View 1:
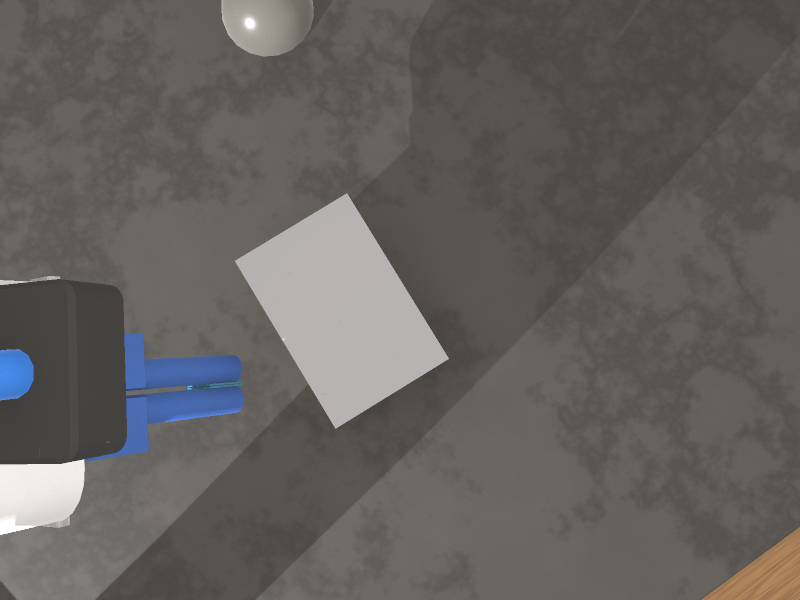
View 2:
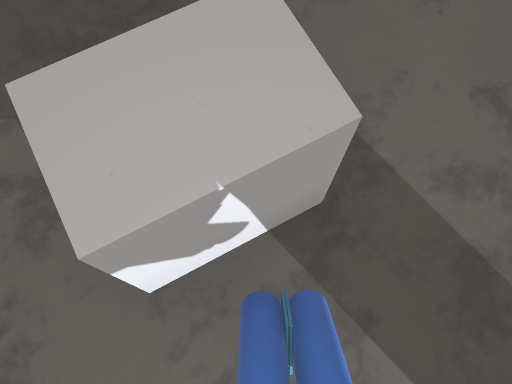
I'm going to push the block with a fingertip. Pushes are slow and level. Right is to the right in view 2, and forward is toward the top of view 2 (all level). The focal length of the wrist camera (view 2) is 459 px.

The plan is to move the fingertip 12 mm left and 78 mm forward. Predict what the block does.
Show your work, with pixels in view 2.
The push goes from (284, 312) to (251, 108).
In view 2, it goes mostly up.
The center of mass is at (198, 156). Projected to the push's height, it's at (196, 148).
The push's line passes right of the center of mass.
Pushing up, right of the center of mass, turns it counterclockwise.
Answer: It slides, and turns counterclockwise by about 40° (seen from above).

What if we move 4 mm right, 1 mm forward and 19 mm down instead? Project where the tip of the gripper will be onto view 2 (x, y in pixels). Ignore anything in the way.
(291, 311)

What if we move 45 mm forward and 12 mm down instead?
(280, 197)

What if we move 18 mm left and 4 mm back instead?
(232, 324)

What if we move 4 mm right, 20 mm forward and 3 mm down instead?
(293, 255)

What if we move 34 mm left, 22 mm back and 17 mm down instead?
(188, 378)

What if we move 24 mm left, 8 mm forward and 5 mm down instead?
(217, 291)
